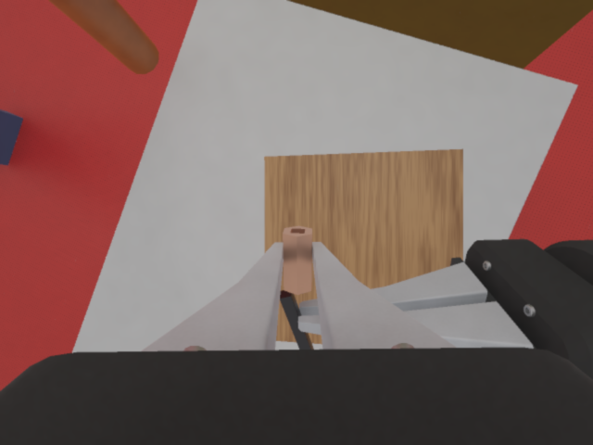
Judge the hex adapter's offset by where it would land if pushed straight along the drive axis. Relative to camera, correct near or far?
Far
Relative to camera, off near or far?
Near
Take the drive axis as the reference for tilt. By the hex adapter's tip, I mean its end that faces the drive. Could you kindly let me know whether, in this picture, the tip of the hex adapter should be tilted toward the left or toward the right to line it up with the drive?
The tip should be tilted toward the right.
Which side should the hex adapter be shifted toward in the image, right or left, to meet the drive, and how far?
Left, 7 mm
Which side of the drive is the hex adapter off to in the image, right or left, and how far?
Right, 7 mm
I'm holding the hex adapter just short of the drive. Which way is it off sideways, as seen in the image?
Right.
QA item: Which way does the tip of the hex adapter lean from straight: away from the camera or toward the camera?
The tip leans 3° toward the camera.
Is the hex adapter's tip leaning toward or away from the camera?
It's leaning toward the camera.
